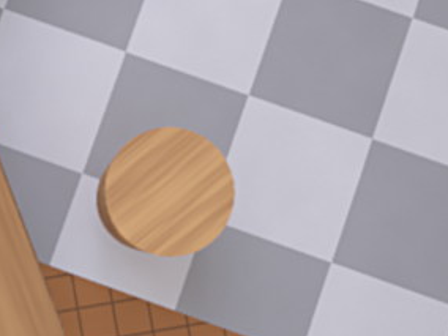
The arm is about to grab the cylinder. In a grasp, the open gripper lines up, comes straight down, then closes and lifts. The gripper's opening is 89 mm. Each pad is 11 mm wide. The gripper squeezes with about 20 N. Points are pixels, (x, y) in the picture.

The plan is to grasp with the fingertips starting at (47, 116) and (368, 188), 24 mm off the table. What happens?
It slips out as the fingers close.
